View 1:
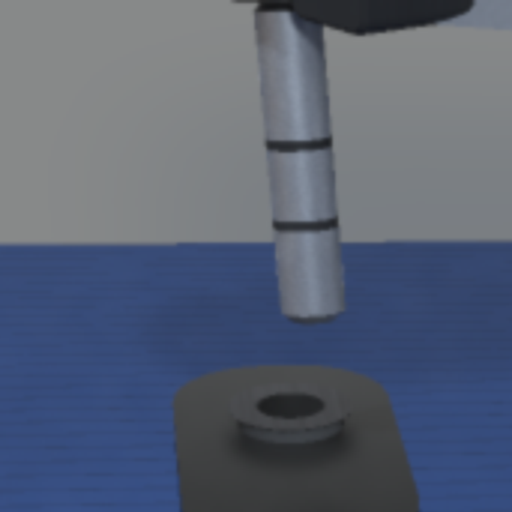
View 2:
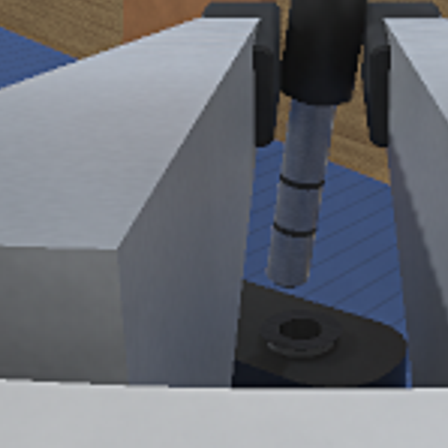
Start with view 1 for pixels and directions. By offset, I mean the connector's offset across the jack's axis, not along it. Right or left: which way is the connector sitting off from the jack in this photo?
right
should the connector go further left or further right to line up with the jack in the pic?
further left
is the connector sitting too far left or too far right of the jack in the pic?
too far right
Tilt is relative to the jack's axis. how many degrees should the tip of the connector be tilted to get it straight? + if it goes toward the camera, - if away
-8.2°
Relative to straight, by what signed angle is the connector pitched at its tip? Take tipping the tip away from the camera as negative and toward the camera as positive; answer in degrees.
+8.2°
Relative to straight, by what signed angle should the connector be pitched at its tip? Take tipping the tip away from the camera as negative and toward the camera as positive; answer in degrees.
-8.2°
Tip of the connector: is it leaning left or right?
Right.
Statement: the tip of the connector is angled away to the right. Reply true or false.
true
